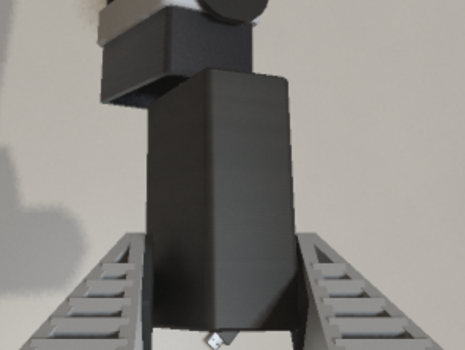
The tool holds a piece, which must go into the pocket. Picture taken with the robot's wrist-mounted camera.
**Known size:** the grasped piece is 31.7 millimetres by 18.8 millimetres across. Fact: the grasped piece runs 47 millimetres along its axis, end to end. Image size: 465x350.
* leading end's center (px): (213, 91)
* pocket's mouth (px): (172, 95)
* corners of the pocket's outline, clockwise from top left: (105, 102), (169, 73), (246, 86), (175, 112)
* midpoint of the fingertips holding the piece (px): (219, 260)
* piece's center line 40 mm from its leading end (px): (216, 289)
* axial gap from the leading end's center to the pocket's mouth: 2.8 mm
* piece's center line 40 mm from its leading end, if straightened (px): (212, 289)
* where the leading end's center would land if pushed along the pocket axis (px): (213, 78)

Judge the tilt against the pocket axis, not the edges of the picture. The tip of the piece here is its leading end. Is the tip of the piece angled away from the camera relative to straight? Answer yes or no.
yes

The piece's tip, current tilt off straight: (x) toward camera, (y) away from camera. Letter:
y

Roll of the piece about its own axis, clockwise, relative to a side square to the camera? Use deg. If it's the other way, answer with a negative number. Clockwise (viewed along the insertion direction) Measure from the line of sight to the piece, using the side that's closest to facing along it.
+27

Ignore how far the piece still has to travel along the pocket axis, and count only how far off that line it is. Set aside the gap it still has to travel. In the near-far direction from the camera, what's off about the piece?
It's too near the camera.

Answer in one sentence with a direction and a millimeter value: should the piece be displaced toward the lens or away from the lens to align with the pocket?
It should be displaced 15.8 mm away from the lens.

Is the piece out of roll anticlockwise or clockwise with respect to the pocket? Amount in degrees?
anticlockwise, 6°

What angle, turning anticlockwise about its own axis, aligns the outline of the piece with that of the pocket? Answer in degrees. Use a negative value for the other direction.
-6

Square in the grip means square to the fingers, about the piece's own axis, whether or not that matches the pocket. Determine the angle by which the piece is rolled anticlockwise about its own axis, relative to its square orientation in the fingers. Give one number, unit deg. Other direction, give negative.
-24

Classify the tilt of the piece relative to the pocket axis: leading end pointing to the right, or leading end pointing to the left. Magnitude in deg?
left, 1°
